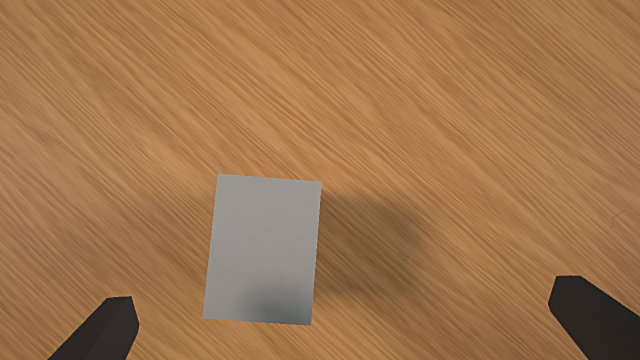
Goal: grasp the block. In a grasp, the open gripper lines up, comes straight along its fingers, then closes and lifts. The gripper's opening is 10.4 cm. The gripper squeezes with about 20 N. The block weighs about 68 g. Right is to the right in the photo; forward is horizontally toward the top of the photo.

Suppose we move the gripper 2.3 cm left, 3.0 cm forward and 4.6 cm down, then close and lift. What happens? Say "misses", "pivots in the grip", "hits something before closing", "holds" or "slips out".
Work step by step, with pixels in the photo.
Open fingertips: (134, 196) and (408, 186)
Their height above the table: 2.9 cm
Way in: clear.
The fingers overlap it by 2.6 cm from their tips.
Width at the pads: 3.6 cm
Once gripped, the pads press on it head-on.
Weight: about 68 g
Center of mass: (270, 243)
The pads can hold that.
Answer: holds

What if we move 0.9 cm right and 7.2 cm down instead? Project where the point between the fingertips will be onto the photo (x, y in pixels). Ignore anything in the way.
(350, 263)
